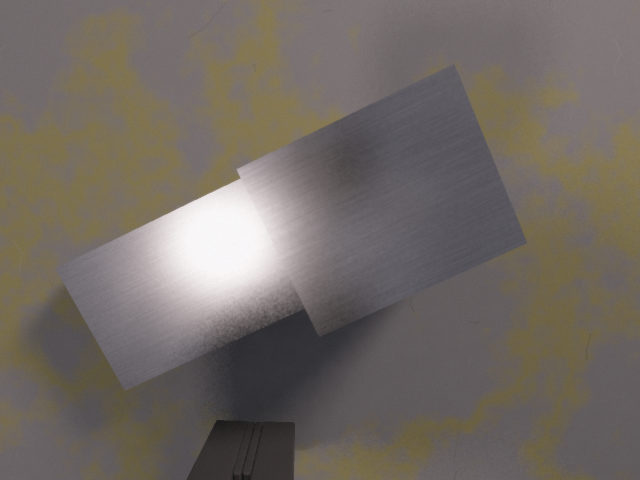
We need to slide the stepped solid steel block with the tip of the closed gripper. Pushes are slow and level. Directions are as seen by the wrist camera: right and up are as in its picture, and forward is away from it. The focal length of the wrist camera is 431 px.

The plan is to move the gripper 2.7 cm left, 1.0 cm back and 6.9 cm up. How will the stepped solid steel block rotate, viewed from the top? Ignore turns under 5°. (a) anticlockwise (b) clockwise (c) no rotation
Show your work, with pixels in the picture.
The push goes from (255, 451) to (153, 220).
In the picture, it goes mostly up.
The center of mass is at (308, 228).
The push's line passes left of the center of mass.
Pushing up, left of the center of mass, turns it clockwise.
Answer: b
